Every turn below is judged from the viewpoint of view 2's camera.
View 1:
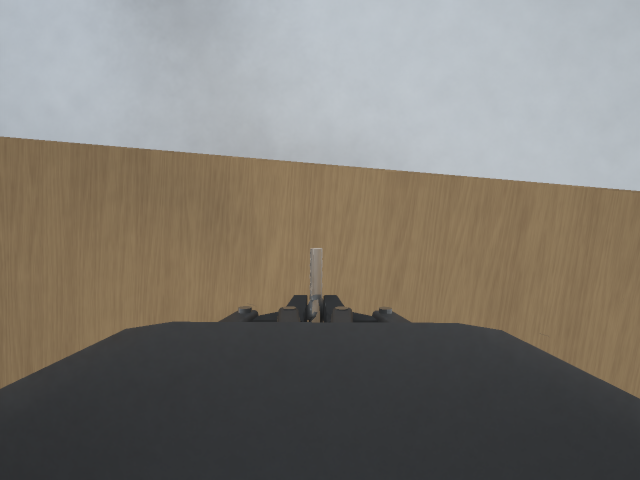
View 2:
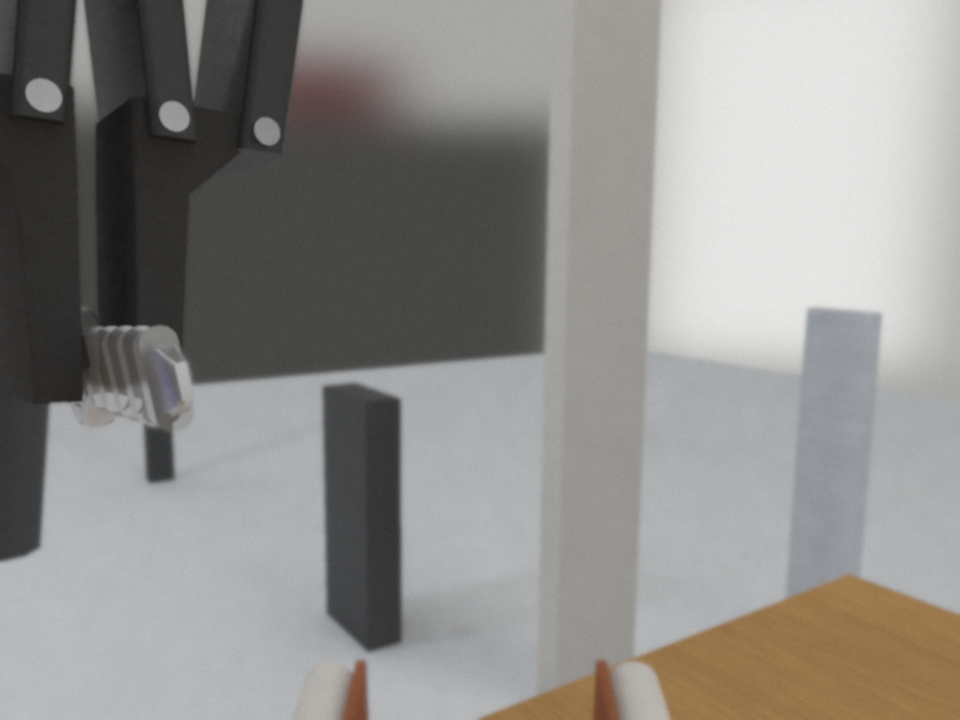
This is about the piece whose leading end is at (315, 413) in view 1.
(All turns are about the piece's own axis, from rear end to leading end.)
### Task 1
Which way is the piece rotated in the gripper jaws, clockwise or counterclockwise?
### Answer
Counterclockwise

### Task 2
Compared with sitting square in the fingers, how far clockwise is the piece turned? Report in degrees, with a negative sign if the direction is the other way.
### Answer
-11
